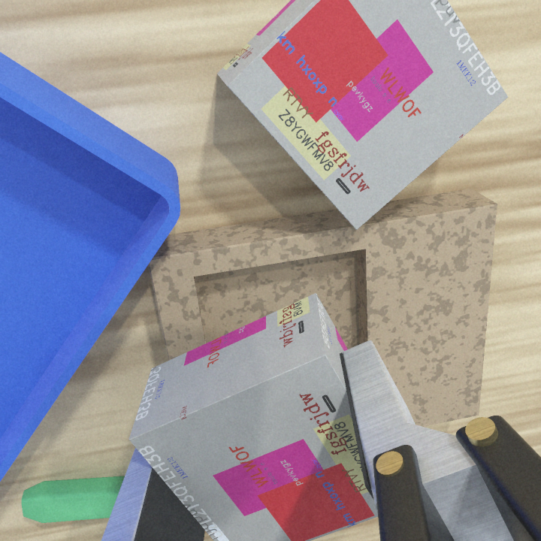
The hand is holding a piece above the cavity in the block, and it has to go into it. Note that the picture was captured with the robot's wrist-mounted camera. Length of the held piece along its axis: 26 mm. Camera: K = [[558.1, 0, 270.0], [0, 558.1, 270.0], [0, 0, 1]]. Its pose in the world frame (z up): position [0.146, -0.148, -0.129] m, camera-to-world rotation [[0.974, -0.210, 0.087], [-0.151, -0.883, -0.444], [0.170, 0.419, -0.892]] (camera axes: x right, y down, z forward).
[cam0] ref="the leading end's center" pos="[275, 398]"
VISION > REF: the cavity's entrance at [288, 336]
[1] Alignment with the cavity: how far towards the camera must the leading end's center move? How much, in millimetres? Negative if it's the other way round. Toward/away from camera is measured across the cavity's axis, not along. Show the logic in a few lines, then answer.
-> Leading end at [275, 398], cavity at [288, 336]
Gap along the axis ≈ 18.0 mm
Pushed straight in, it lands at [264, 360]
Its miss has a component of 14.5 px farther from the camera
Scale that way ≈ 2.85 px/mm
Offset = 14.5 / 2.85 = 5.1 mm
=> 5.1

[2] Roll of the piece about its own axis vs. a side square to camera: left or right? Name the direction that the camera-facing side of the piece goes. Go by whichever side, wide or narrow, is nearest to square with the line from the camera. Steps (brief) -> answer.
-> Across its leading end, its midline runs from [199, 430] to [356, 363]
Square to the camera, that would run from [186, 399] to [363, 397]
So it's rolled about 27° left
=> left

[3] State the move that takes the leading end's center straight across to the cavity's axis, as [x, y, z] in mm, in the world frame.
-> [8.2, 6.1, 0.0]

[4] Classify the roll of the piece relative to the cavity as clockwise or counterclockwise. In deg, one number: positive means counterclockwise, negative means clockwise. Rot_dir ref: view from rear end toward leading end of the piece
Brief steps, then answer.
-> Across its leading end, its midline runs from [199, 430] to [356, 363]
Matched to the cavity, that would run from [187, 405] to [363, 391]
So it's rolled about 23° counterclockwise
=> 23

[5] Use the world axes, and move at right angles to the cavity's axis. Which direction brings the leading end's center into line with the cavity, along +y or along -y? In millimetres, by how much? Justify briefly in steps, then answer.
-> Move right ≈ 8.8 mm, along [0.99, 0.12, 0.00]
Move farther from the camera ≈ -5.1 mm, along [0.12, -0.99, 0.00]
y: 8.8 × 0.12 + -5.1 × -0.99 = 6.1 mm
=> +y, 6.1 mm

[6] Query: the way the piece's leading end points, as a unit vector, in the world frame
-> [0.17, -0.01, -0.99]

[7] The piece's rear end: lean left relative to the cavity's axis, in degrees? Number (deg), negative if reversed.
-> 10

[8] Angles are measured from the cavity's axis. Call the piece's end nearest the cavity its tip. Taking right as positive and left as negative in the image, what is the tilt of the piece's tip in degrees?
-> 10°

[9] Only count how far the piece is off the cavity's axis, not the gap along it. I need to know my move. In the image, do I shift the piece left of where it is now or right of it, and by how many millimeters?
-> Right of it, 8.8 mm

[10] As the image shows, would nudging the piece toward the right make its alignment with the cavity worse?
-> No

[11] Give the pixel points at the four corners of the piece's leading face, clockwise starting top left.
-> [151, 368], [315, 292], [391, 426], [241, 485]

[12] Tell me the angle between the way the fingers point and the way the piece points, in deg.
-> 0°

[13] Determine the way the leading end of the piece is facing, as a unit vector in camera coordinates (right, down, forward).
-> [0.00, -0.44, 0.90]

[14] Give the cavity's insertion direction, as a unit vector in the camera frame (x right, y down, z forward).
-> [-0.17, -0.42, 0.89]

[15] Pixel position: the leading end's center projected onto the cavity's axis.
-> [302, 372]
